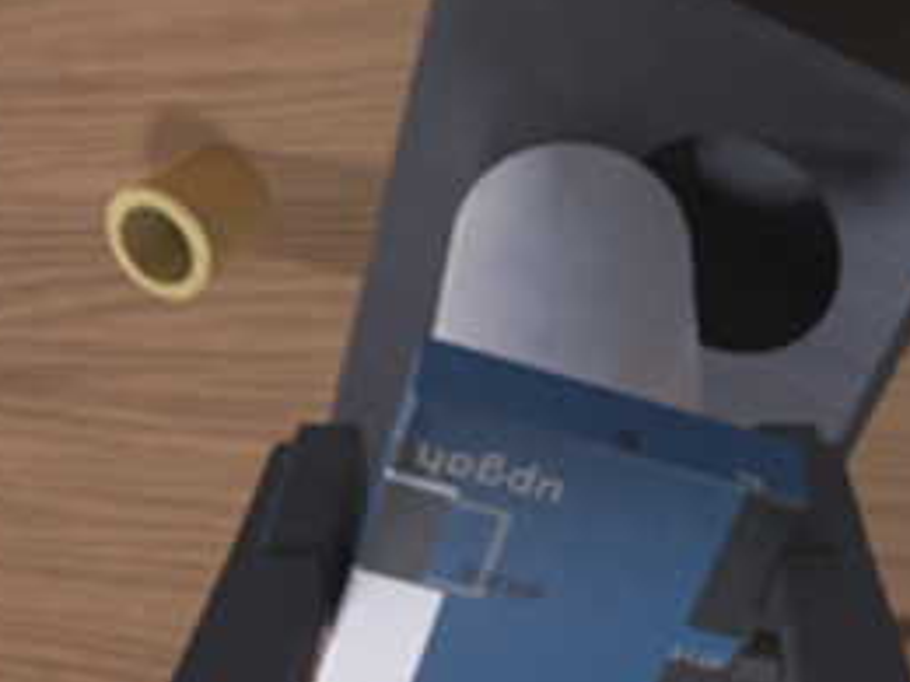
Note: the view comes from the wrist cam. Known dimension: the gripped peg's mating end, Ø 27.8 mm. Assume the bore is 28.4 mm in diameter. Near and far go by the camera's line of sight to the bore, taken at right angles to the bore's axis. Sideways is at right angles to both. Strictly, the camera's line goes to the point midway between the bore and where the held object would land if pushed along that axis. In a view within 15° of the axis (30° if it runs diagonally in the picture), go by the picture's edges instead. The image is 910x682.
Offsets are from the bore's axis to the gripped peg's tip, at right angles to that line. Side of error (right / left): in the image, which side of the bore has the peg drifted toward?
Left

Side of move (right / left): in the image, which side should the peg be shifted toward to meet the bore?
Right

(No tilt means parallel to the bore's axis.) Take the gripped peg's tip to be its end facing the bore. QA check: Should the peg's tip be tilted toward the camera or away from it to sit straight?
The tip should be tilted 15° toward the camera.

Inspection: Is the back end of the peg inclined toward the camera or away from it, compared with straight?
The back end is inclined 15° toward the camera.

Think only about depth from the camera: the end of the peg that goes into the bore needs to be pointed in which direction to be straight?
Toward the camera

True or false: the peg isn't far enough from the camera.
False

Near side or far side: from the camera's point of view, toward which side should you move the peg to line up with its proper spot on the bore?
Near side

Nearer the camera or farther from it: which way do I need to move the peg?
Nearer the camera.

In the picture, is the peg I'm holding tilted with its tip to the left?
Yes

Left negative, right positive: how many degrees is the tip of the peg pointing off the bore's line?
-18°

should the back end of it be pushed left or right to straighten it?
left
